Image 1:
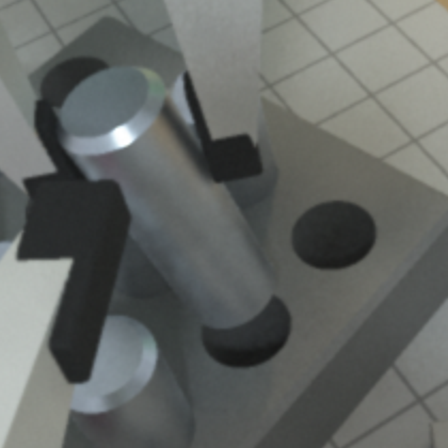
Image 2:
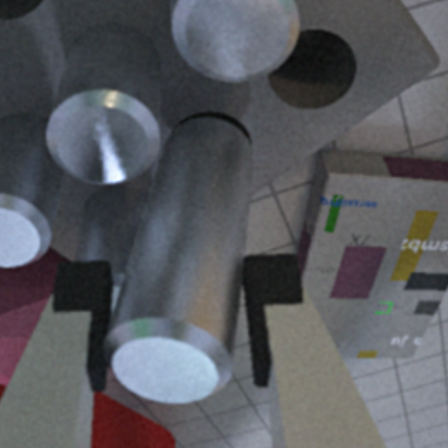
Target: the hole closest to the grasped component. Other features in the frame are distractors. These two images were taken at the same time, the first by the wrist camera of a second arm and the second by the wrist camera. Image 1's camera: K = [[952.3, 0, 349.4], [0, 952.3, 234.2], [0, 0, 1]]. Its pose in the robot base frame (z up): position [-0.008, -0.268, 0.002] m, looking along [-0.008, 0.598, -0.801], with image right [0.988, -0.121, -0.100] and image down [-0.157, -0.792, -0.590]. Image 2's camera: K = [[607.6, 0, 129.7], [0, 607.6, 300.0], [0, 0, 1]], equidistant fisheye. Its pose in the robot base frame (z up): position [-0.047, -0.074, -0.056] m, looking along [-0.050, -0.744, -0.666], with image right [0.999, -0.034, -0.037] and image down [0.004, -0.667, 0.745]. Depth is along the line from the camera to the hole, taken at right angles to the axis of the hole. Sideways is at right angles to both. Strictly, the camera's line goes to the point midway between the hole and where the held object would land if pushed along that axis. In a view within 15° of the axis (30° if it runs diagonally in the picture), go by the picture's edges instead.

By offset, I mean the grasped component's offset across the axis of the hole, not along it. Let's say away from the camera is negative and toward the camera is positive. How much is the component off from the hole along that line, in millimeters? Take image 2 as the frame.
+4 mm

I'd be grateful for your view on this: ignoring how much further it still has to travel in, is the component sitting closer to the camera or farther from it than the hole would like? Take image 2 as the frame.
closer

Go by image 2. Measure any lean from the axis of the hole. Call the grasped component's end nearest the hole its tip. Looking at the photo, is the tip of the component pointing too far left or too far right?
It's pointing too far right.

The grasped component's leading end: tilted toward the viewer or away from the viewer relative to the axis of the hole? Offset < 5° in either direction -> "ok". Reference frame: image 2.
ok
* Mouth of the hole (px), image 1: (246, 327)
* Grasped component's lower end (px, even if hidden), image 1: (234, 293)
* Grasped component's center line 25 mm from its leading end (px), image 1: (189, 226)
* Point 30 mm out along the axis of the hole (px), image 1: (217, 249)
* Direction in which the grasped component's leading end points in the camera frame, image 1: [0.27, 0.58, 0.77]
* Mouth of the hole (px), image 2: (209, 148)
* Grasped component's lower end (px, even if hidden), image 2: (209, 152)
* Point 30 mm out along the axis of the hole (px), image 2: (218, 231)
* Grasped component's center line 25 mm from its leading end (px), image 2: (195, 221)
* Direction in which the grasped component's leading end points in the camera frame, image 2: [0.20, -0.72, 0.67]
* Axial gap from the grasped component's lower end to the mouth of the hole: 0.008 m
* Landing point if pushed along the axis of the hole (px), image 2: (207, 133)
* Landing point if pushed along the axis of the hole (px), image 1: (242, 312)
